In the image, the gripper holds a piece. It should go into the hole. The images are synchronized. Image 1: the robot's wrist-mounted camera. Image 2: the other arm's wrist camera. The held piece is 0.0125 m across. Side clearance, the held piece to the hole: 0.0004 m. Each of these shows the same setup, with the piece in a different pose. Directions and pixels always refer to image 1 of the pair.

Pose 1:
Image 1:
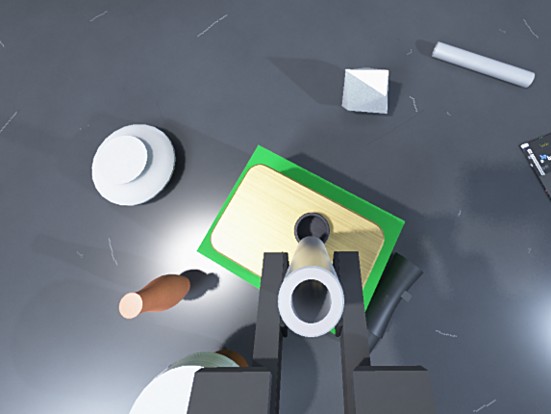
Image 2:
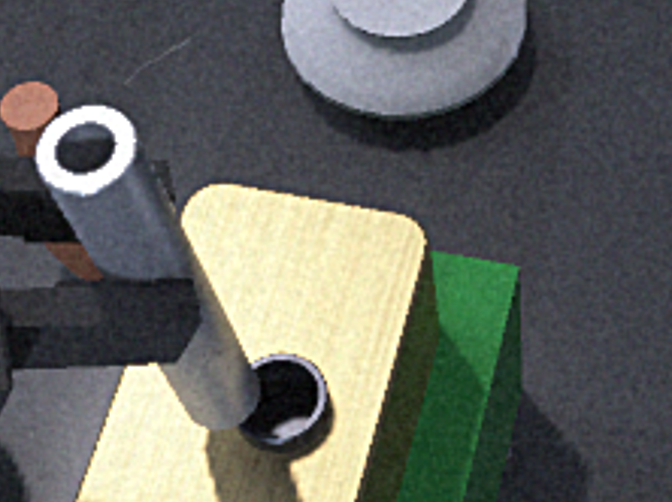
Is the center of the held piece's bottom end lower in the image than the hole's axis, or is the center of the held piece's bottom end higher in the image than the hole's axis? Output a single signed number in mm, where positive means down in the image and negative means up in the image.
+8.5
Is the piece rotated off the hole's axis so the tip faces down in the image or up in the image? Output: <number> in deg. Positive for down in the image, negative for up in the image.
-3
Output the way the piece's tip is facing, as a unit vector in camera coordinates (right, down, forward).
[0.00, 0.21, 0.98]

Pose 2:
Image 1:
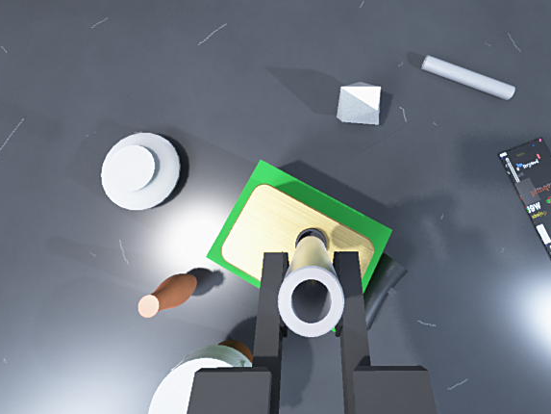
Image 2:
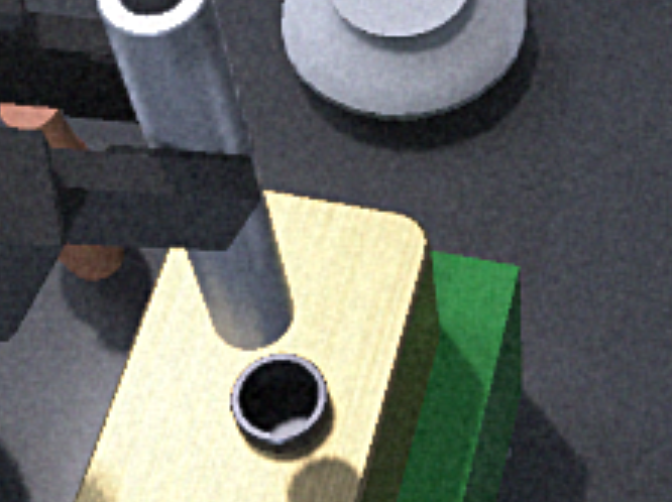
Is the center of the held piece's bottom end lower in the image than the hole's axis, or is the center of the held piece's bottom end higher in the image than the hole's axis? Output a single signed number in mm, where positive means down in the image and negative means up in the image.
0.0
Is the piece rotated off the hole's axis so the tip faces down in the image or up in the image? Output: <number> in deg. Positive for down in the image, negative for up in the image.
0
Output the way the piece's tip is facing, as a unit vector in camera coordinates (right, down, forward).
[0.00, 0.21, 0.98]

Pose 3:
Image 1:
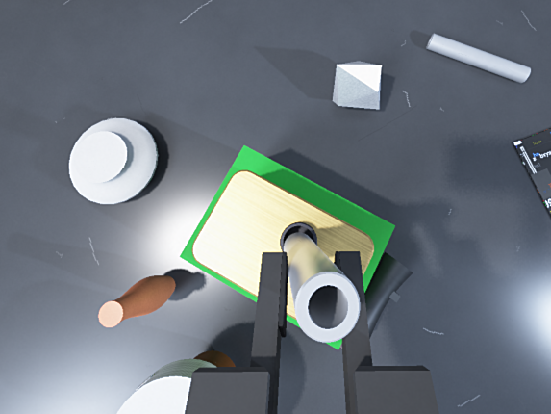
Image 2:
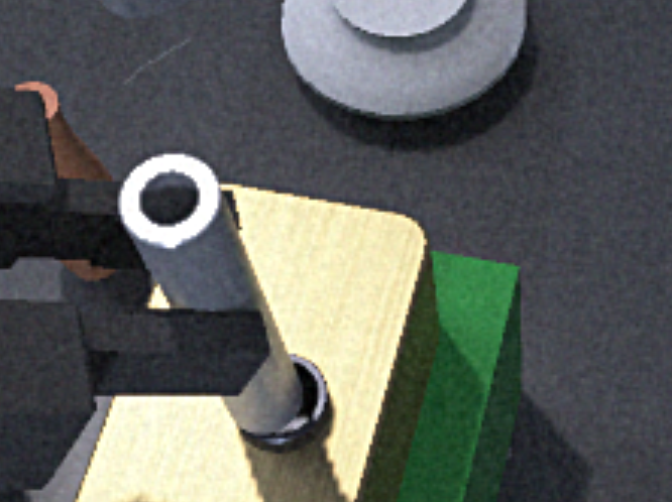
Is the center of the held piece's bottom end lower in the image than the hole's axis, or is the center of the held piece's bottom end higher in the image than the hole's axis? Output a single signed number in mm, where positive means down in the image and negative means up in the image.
+2.2
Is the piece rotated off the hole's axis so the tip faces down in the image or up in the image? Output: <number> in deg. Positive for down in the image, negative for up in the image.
-2
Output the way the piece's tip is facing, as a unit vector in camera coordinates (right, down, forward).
[-0.11, 0.17, 0.98]
